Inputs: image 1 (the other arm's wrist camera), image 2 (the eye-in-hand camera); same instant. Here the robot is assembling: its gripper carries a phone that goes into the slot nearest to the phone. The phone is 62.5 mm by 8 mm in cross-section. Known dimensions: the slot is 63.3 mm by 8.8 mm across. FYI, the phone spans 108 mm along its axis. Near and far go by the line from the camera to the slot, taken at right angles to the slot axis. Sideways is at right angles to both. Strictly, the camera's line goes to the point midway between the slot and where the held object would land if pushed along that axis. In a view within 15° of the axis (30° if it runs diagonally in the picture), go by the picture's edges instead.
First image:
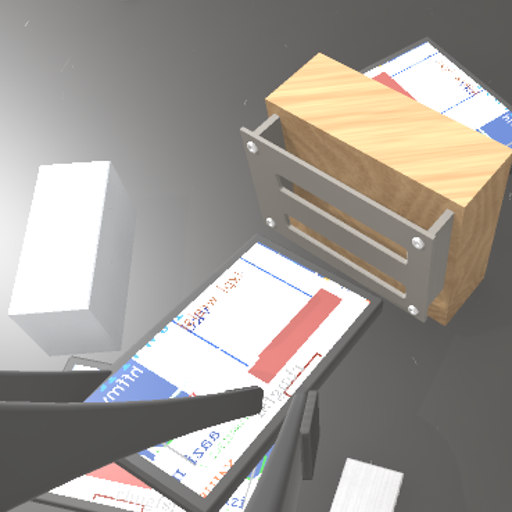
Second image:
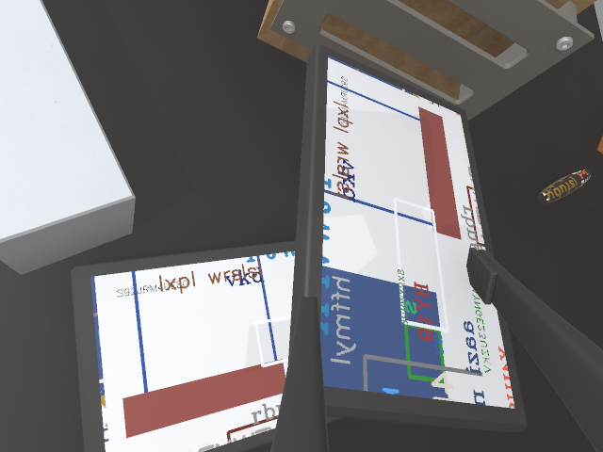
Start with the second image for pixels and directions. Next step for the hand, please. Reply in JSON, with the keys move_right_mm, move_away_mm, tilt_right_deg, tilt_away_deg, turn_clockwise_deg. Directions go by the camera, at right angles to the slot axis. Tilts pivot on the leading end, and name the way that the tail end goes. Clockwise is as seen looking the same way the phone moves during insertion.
{"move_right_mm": 1.8, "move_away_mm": 1.9, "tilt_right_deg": -9, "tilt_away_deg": 6, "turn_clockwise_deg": -1}

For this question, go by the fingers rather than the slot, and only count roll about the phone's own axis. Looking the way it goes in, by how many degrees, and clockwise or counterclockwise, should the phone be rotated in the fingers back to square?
It should be rotated 25° counterclockwise back to square.

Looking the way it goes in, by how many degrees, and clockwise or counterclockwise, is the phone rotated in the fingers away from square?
It's rotated 25° clockwise away from square.
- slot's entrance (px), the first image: [343, 255]
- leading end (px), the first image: [319, 270]
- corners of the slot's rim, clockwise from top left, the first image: [283, 213], [405, 286], [404, 298], [286, 226]
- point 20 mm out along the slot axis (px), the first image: [312, 287]
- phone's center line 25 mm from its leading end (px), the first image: [283, 308]
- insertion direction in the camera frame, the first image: [0.60, -0.71, 0.37]
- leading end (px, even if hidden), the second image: [390, 84]
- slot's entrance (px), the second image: [399, 63]
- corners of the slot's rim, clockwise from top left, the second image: [329, 13], [474, 92], [457, 104], [317, 31]
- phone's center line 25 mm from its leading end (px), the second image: [395, 139]
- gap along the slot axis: 12.1 mm
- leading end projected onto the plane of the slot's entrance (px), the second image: [394, 58]
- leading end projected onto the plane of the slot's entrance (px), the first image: [338, 251]
